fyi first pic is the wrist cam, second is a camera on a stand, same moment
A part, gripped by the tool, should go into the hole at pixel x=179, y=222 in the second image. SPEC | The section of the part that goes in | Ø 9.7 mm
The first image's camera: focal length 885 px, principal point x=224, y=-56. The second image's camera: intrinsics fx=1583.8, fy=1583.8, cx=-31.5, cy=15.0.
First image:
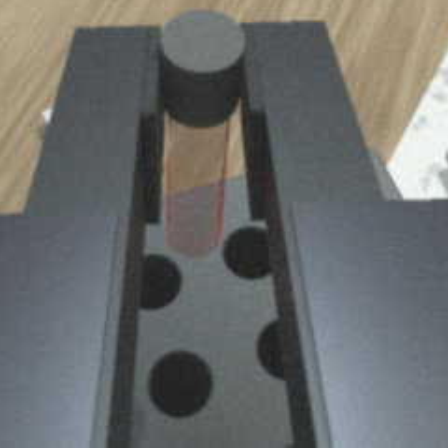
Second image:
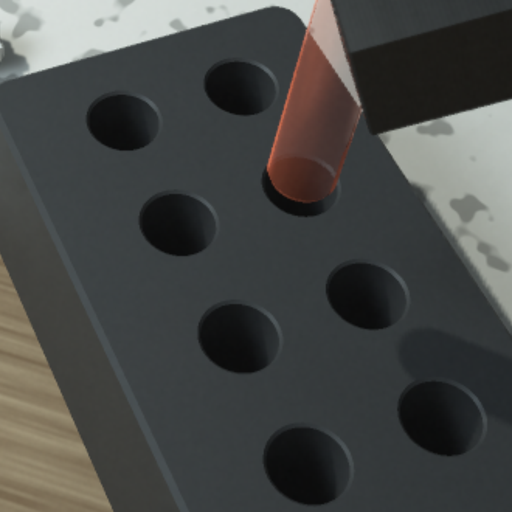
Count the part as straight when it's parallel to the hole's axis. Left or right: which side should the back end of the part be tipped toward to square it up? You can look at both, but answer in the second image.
Left

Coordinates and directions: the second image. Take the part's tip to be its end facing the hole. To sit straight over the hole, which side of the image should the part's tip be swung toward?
Right
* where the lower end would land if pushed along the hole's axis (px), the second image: x=272, y=281
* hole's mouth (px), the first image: x=251, y=252
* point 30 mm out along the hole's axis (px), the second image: x=200, y=104
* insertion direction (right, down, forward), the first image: [0.00, 0.77, 0.63]
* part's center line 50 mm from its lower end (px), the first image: x=202, y=50
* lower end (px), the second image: x=301, y=177
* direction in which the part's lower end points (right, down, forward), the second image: [-0.05, 0.70, 0.71]
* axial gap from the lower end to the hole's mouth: 27.0 mm
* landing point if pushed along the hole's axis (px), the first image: x=197, y=311
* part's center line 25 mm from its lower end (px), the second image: x=339, y=55

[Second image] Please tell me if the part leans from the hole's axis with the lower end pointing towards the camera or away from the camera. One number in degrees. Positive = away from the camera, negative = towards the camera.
-4

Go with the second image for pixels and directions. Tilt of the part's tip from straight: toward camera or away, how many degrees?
Toward, 4°
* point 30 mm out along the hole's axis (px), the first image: x=254, y=164
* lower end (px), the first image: x=193, y=234

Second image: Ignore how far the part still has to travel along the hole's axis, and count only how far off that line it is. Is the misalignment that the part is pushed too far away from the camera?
No

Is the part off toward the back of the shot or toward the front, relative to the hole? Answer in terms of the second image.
Toward the front
